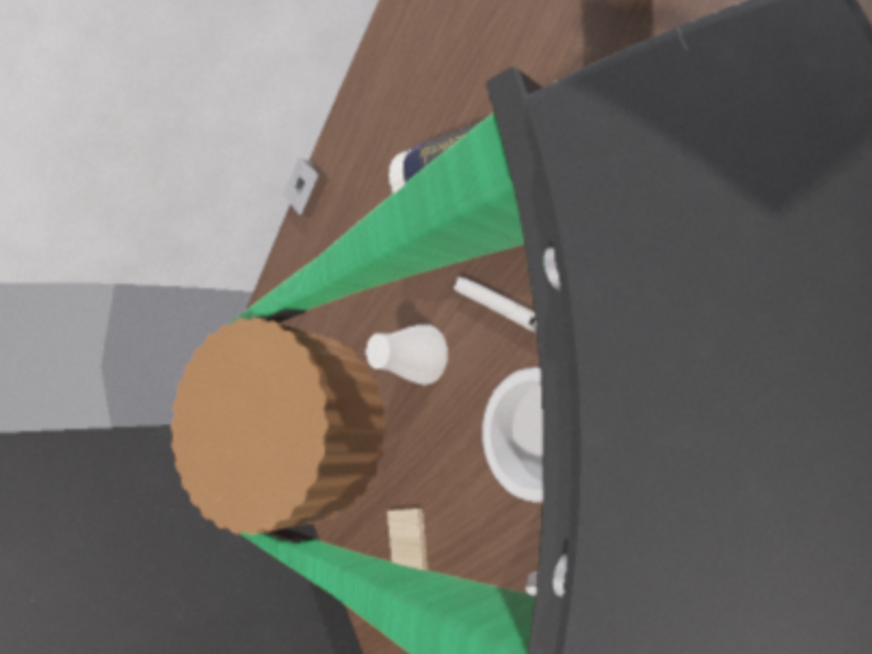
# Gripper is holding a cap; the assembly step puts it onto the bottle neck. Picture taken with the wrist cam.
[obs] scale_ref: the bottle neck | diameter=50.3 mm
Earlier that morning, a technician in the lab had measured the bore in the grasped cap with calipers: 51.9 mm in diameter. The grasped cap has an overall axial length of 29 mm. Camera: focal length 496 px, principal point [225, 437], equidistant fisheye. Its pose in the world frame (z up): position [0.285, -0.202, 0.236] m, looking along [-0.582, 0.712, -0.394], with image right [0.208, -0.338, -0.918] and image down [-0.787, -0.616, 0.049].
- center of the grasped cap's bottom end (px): [303, 428]
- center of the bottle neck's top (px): [531, 435]
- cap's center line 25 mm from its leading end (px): [247, 425]
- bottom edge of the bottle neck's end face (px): [533, 498]
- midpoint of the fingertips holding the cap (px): [238, 427]
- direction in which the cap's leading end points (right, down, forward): [0.72, 0.02, 0.69]
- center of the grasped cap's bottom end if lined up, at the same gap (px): [356, 450]
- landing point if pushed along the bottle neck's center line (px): [479, 420]
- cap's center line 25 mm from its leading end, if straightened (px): [229, 432]
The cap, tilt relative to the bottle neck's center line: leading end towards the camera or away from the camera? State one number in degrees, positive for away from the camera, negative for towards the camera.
20.5
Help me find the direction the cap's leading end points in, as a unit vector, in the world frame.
[-0.26, 0.23, -0.94]
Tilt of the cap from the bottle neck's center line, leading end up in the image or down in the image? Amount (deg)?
down, 2.9°
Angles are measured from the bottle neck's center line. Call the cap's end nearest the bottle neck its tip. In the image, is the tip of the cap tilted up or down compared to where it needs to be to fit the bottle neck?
down
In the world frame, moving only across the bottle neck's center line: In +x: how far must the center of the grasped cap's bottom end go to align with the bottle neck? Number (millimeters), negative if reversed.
11.1
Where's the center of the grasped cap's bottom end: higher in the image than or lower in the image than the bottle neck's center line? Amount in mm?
higher, 7.1 mm
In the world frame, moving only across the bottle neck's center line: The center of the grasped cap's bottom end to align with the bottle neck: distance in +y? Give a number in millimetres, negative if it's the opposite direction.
-24.1
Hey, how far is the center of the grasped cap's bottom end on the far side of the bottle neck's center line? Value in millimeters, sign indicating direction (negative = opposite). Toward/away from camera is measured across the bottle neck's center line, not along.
25.5
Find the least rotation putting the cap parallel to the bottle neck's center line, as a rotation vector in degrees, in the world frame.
[-14, -15, 0]
